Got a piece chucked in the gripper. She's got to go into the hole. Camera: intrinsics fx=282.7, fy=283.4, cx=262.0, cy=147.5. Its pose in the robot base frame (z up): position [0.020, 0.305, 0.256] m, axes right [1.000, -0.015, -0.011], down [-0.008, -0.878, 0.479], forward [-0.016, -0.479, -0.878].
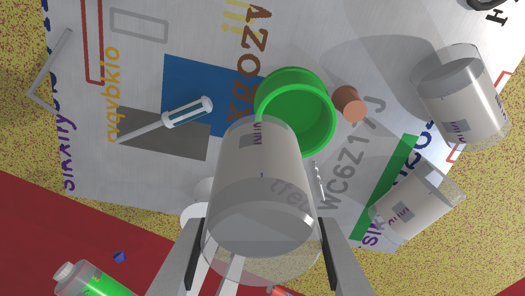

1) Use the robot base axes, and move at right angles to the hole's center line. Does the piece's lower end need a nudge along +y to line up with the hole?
no
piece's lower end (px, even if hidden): [259, 148]
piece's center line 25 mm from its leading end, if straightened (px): [258, 169]
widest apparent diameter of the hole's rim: 70 px
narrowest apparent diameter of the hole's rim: 63 px
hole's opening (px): [295, 124]
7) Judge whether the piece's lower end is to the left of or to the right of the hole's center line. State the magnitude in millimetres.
26.9 mm left
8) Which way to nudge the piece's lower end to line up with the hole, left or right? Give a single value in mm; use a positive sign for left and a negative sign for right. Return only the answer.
-26.9
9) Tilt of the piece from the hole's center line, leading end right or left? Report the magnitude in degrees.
1.5° left
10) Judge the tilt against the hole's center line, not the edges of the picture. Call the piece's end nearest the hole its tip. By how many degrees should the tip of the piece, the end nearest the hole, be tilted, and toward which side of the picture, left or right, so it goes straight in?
1.5° to the right
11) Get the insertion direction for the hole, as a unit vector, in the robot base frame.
[0.00, 0.00, -1.00]
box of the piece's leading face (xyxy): [224, 115, 294, 176]
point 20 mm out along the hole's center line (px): [297, 135]
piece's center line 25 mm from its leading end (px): [260, 170]
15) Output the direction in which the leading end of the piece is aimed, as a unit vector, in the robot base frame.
[-0.03, 0.03, -1.00]
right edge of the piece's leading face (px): [294, 144]
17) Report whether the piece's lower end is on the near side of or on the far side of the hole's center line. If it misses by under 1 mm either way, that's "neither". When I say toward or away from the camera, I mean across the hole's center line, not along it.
near side
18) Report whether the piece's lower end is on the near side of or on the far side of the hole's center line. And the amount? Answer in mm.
8.1 mm to the near side
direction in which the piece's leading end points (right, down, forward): [-0.02, -0.51, 0.86]
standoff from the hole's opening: 49.2 mm
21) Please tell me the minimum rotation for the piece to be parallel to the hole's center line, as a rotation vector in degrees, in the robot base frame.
[-2, -2, 0]
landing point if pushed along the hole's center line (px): [260, 118]
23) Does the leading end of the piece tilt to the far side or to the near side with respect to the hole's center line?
near side
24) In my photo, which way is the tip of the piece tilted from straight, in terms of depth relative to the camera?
Toward the camera
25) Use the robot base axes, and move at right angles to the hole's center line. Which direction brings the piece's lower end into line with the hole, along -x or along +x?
+x
